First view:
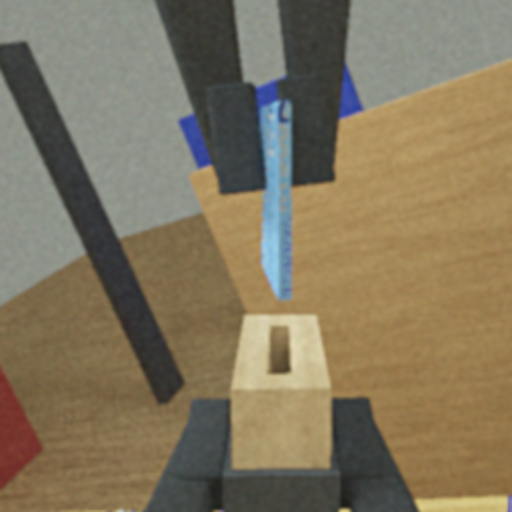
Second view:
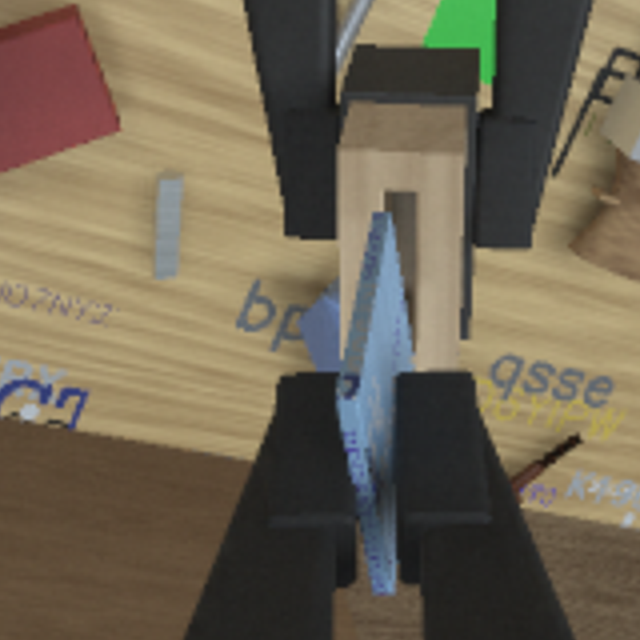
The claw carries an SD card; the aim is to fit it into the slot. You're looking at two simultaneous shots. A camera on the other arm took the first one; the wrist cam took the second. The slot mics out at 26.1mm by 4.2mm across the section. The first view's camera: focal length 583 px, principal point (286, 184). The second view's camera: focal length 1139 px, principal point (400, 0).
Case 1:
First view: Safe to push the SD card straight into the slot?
Not yet. Twist the SD card 8 degrees clockwise, as seen from its tail end. Shift the SD card 0.9 mm right and 7.5 mm away from the camera. Then push it straight in.
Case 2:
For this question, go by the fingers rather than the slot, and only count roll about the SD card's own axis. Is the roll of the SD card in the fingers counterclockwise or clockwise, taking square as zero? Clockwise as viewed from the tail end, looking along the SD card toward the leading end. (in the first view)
counterclockwise
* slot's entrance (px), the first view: (280, 346)
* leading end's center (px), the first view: (275, 281)
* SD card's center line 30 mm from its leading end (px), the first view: (274, 116)
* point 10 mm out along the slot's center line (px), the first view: (280, 296)
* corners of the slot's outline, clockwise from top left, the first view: (271, 324), (290, 324), (292, 373), (268, 373)
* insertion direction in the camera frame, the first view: [0.00, 1.00, 0.09]
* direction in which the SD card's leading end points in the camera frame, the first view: [0.00, 1.00, 0.09]
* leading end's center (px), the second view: (395, 296)
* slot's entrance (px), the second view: (399, 276)
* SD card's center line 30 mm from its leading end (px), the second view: (367, 484)
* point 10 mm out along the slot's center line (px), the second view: (392, 323)
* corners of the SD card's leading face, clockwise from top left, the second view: (373, 211), (390, 210), (417, 377), (400, 378)
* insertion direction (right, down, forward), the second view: [0.09, -0.36, 0.93]
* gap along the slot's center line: 14.9 mm
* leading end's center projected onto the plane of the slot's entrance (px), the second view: (406, 229)
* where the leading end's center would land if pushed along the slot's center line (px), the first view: (276, 361)
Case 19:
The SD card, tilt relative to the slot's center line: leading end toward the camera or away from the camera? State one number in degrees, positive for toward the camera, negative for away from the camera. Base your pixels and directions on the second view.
0
